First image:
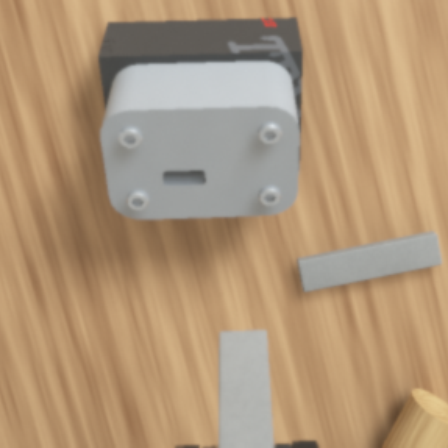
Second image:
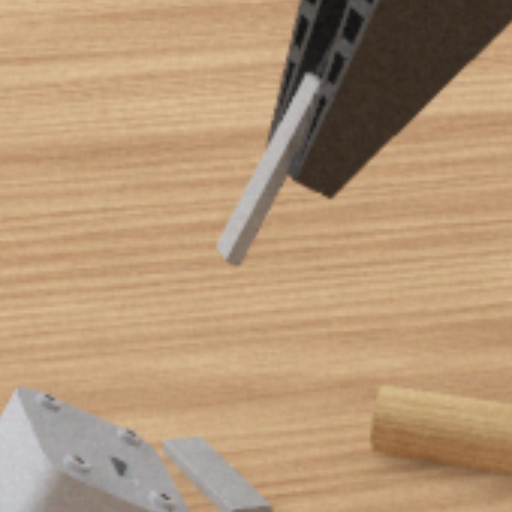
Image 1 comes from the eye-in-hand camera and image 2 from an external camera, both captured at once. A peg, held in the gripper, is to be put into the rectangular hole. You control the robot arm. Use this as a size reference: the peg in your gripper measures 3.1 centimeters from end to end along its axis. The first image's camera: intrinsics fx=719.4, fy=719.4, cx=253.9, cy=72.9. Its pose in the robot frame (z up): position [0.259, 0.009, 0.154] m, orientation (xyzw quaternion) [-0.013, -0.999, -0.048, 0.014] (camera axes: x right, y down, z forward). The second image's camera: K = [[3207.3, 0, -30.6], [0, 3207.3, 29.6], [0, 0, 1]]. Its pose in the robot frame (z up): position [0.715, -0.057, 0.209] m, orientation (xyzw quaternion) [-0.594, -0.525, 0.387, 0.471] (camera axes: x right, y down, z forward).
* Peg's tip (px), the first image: (243, 334)
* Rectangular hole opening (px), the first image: (184, 178)
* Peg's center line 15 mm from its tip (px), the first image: (245, 427)
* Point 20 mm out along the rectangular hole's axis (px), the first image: (178, 255)
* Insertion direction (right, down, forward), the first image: [-0.04, -0.51, 0.86]
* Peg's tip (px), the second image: (226, 257)
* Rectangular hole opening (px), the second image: (123, 469)
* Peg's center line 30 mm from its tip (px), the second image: (317, 87)
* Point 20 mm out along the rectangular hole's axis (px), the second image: (184, 356)
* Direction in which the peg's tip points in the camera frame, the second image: [-0.44, 0.88, 0.17]
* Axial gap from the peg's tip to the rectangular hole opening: 34.5 mm
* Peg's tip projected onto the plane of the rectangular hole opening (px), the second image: (123, 449)
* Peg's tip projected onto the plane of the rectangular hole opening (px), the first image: (238, 186)
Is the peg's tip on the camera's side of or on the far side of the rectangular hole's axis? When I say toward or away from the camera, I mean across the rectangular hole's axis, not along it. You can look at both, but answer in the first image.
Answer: Far side
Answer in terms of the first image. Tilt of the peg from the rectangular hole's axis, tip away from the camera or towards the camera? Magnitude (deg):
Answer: Away, 0.5 deg
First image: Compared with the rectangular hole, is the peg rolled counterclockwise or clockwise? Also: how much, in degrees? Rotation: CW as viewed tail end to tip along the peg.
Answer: 0.0 deg
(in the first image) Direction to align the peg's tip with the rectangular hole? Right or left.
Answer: Left
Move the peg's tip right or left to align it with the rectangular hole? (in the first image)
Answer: Left
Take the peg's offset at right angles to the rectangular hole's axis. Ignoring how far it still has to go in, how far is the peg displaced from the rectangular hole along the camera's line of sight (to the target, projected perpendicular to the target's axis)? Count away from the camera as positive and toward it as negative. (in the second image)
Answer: +10.5 mm
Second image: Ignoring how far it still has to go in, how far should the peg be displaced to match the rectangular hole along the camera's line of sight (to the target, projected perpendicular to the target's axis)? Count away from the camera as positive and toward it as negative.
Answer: -10.5 mm
